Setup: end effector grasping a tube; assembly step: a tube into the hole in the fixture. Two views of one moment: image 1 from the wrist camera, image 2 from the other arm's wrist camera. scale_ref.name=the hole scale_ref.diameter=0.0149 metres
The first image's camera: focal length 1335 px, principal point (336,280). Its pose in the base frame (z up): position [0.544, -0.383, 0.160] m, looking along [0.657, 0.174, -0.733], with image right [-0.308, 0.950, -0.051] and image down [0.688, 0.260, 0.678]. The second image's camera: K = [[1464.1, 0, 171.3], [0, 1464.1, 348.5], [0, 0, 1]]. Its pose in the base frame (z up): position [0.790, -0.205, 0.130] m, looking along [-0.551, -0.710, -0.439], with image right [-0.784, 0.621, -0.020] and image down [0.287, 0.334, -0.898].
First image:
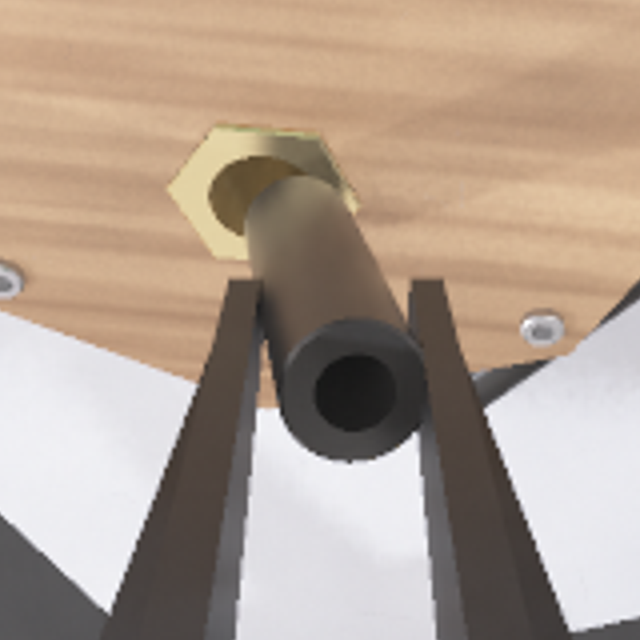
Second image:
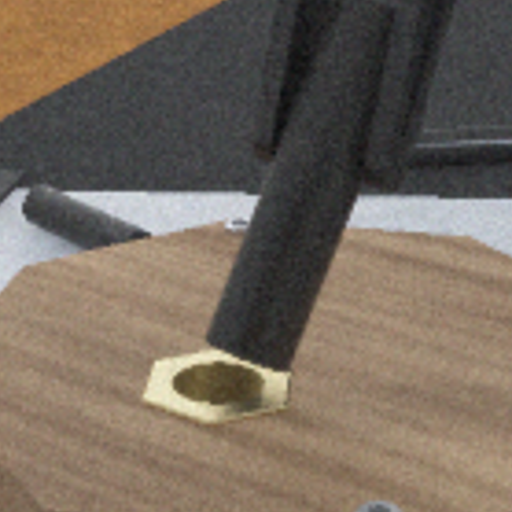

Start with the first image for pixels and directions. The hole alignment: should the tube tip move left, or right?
Left
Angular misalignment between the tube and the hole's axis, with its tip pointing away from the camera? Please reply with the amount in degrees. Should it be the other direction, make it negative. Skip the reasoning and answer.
26
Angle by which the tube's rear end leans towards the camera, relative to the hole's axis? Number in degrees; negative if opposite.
26
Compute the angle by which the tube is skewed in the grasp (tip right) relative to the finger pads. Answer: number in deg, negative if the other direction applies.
-7
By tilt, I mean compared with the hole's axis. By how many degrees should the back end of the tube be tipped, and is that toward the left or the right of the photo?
6°, toward the left.
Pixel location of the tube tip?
(298,229)
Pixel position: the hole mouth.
(263,200)
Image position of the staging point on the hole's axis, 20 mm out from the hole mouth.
(249,303)
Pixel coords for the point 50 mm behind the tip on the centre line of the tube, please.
(346,367)
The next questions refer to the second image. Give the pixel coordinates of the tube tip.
(246,355)
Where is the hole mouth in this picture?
(217,382)
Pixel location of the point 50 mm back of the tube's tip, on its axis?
(366,49)
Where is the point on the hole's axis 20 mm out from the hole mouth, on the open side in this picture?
(217,266)
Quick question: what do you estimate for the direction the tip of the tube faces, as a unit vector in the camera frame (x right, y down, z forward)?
[-0.35, 0.92, 0.16]
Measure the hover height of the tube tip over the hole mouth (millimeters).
6 mm
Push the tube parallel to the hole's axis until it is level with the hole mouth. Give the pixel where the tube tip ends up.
(246,389)
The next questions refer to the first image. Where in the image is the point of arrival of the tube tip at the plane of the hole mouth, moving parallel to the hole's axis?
(301,199)
